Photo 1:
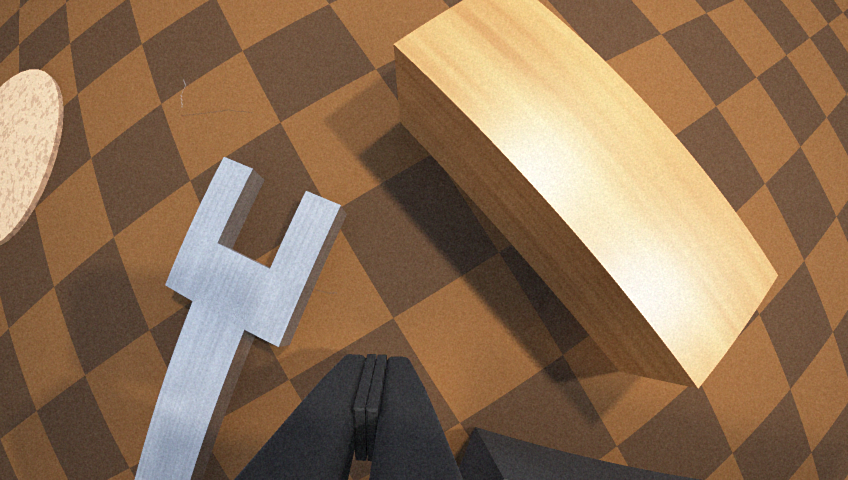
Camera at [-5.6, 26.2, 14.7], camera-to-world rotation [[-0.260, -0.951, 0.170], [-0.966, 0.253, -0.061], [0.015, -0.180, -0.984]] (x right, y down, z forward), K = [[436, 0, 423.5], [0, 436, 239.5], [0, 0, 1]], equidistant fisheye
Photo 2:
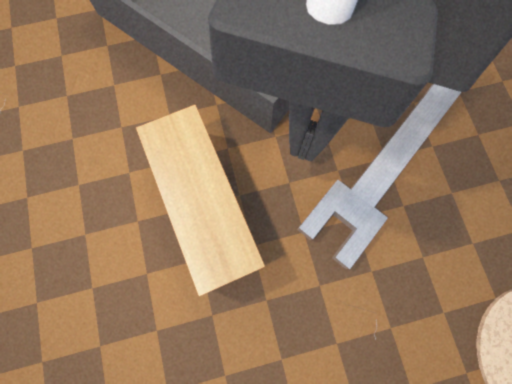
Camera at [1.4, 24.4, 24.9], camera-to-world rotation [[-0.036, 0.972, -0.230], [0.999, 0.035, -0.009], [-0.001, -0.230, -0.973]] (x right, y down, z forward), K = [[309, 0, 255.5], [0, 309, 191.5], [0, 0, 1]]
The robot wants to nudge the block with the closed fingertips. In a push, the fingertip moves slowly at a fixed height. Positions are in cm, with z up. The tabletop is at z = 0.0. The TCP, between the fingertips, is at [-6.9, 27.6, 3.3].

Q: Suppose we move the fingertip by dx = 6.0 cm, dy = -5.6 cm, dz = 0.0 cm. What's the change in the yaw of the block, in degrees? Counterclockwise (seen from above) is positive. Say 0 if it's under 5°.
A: -23

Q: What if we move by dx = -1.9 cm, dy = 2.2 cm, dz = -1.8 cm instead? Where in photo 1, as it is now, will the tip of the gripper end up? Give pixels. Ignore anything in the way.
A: [329, 442]
